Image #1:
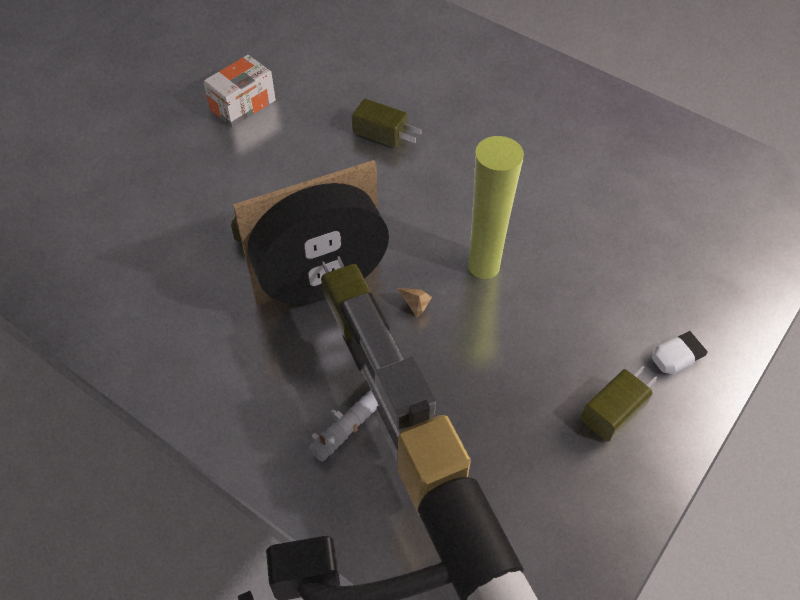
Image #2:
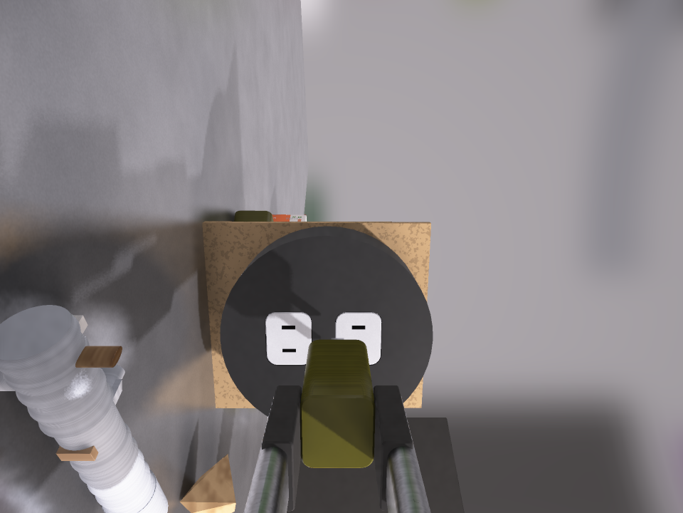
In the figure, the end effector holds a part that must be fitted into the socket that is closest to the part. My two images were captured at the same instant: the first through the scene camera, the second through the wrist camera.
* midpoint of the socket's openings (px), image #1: [322, 245]
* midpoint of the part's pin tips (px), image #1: [330, 261]
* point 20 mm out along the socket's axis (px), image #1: [332, 264]
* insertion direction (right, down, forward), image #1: [-0.41, -0.75, 0.52]
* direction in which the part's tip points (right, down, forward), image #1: [-0.41, -0.75, 0.52]
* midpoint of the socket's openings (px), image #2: [358, 339]
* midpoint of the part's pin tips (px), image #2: [337, 351]
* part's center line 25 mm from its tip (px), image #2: [337, 376]
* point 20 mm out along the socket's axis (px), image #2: [360, 357]
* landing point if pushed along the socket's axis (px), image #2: [337, 343]
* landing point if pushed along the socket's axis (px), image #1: [326, 253]

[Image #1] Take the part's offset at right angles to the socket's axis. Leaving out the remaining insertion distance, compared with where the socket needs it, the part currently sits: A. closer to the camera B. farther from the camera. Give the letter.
B

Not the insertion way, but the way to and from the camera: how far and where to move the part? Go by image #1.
11 mm closer to the camera

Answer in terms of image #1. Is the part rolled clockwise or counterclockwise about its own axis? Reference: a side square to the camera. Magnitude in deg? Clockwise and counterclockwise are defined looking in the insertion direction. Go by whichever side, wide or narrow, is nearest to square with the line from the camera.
clockwise, 13°

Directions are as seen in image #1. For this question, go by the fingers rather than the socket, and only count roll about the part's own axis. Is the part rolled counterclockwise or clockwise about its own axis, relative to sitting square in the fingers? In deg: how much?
0°
